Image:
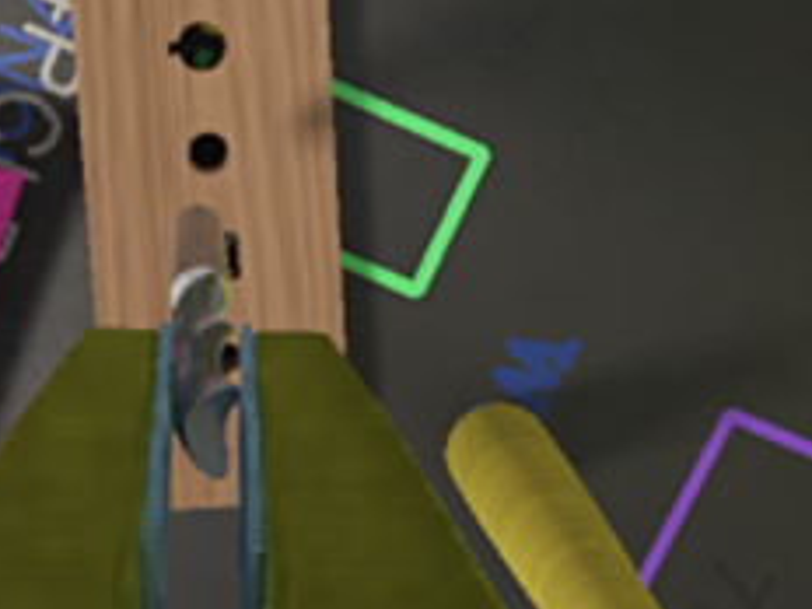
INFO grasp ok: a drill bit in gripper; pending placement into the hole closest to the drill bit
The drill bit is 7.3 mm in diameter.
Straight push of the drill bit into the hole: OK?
No. Tilt the drill bit's rear end 3° up in the image, pivoting on its leading end. Shift the drill bit 2 mm right and 5 mm up in the image. Then slide it straight in.
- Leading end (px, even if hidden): [198, 228]
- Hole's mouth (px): [208, 153]
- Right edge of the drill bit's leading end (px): [218, 228]
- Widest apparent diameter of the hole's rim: 42 px
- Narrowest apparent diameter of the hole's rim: 41 px
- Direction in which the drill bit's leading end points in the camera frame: [-0.01, -0.20, 0.98]
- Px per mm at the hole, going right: 5.5
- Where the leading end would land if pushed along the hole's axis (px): [196, 179]
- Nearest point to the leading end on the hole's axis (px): [212, 194]
